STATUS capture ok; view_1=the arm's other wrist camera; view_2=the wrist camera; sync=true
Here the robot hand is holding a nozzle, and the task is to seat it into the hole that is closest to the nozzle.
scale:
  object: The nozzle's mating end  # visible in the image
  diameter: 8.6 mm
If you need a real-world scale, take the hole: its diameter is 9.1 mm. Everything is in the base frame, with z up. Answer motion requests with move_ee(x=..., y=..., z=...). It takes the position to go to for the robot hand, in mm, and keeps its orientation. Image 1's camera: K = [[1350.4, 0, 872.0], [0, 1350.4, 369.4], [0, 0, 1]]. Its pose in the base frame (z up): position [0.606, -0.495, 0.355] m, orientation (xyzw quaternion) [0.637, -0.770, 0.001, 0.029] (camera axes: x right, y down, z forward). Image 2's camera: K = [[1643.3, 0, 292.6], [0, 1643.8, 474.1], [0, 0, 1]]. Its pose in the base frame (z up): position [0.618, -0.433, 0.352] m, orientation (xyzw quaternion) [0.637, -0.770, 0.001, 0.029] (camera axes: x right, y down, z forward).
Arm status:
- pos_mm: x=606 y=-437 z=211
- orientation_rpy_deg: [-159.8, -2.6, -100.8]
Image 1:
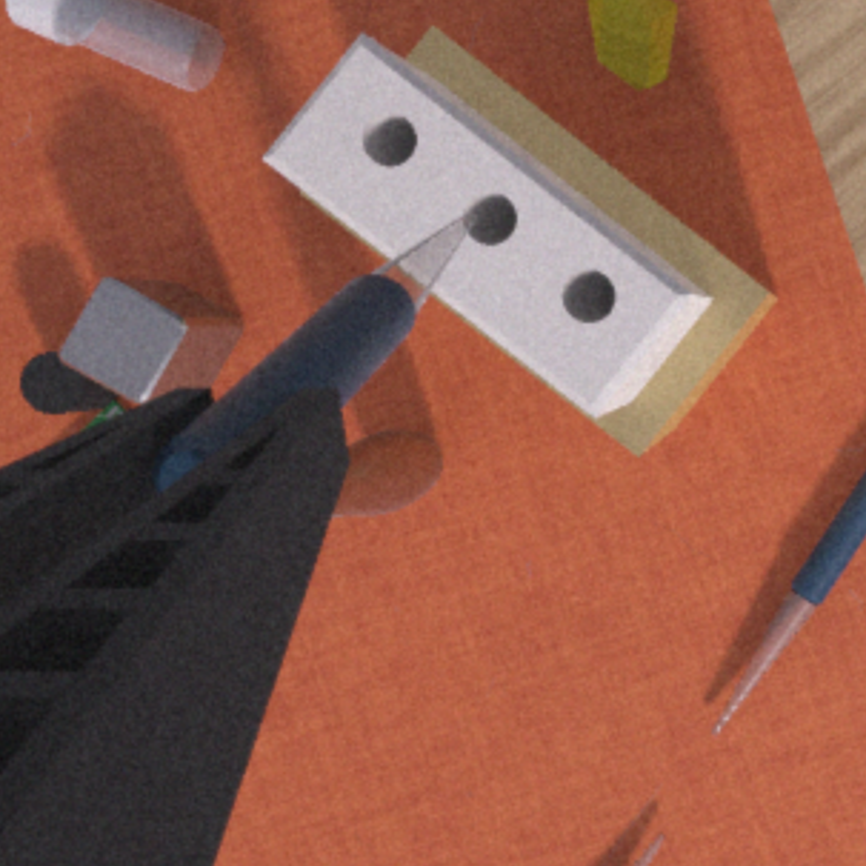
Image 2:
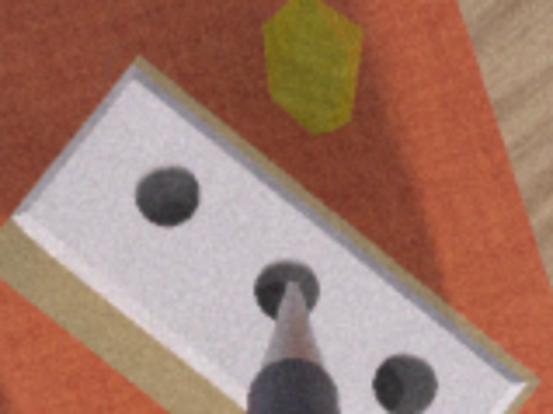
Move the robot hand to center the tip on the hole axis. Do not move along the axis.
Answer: move_ee(x=607, y=-437, z=211)
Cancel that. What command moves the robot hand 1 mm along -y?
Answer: move_ee(x=606, y=-438, z=211)
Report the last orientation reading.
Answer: [-159.8, -2.6, -100.8]
